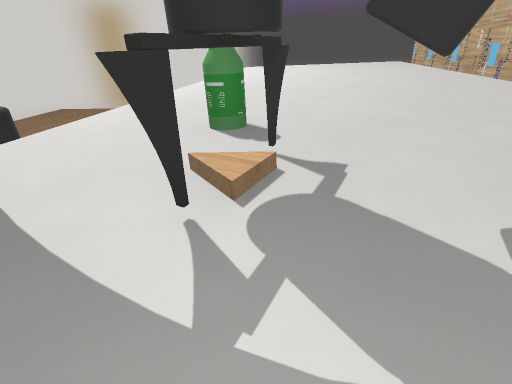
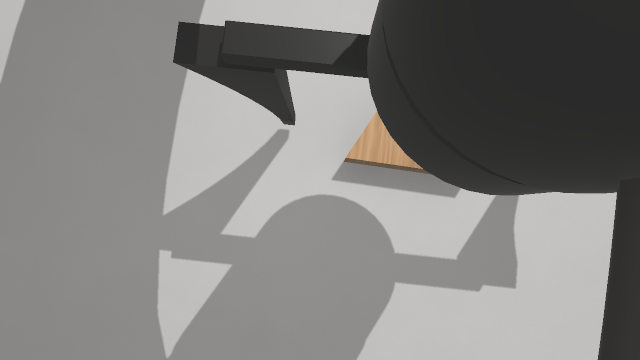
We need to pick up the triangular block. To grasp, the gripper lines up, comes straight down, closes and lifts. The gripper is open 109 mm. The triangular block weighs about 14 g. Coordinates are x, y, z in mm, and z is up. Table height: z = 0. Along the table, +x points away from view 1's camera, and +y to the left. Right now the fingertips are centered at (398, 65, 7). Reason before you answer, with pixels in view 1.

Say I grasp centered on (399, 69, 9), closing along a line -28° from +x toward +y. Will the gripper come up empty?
Open fingertips: (179, 200) and (266, 143)
Their height above the table: 9 mm
Way in: clear.
The fingers overlap it by 4 mm from their tips.
Width at the pads: 40 mm
Once gripped, the pads press on it about 25° from head-on.
Weight: about 14 g
Center of mass: (232, 169), 1 mm horizontally from the middle of where it's gripped
The pads can hold that.
Answer: No
